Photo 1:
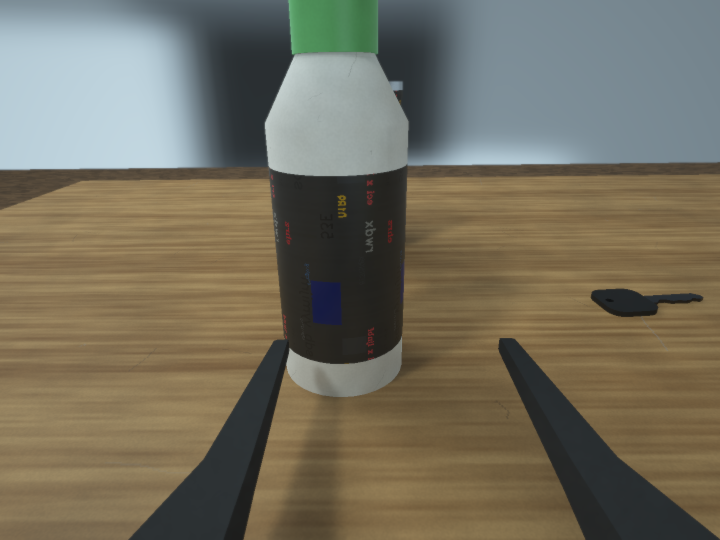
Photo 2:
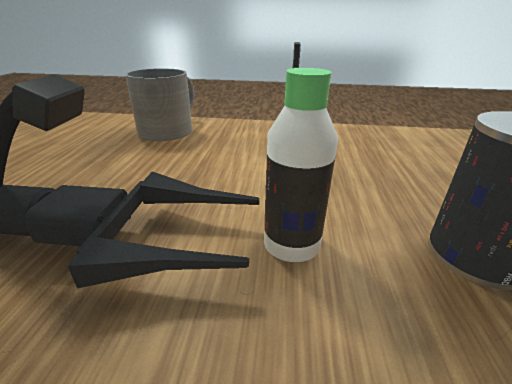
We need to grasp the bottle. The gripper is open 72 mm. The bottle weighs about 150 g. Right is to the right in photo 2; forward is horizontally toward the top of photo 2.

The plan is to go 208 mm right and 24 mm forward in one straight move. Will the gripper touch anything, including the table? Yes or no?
Yes
